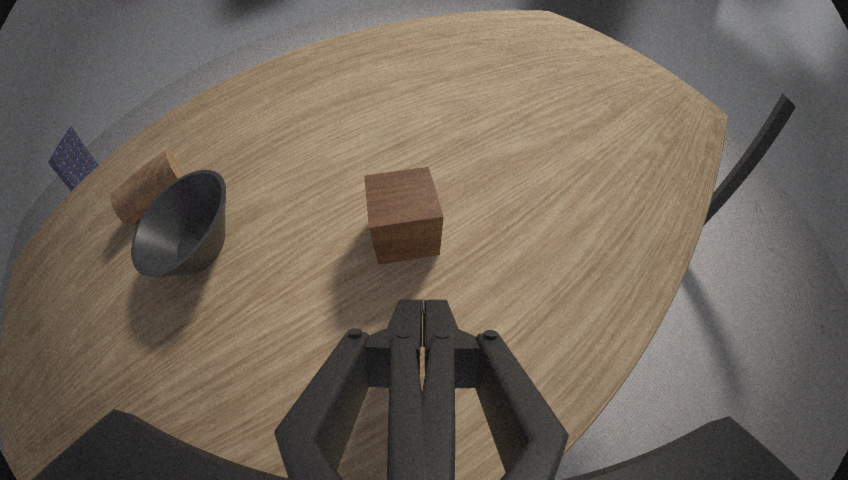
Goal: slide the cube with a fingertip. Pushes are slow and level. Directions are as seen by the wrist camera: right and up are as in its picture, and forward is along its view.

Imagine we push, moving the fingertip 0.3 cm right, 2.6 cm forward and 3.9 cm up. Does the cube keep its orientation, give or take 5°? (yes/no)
no

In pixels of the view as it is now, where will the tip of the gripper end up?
(428, 228)

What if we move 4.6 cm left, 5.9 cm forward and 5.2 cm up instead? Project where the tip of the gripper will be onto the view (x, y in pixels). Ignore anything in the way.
(351, 211)

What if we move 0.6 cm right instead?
(436, 315)
